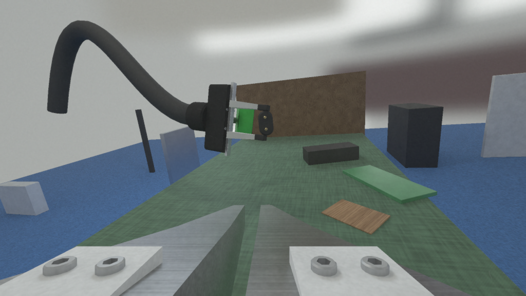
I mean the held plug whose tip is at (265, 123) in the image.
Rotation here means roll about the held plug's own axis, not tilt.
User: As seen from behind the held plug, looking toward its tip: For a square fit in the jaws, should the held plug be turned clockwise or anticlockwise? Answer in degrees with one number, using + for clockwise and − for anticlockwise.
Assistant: -11
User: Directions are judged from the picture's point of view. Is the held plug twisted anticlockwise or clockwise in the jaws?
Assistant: Anticlockwise
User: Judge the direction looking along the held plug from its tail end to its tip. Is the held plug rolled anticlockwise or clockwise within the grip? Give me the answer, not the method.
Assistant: Clockwise
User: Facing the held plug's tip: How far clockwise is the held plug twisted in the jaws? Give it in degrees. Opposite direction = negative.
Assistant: -11
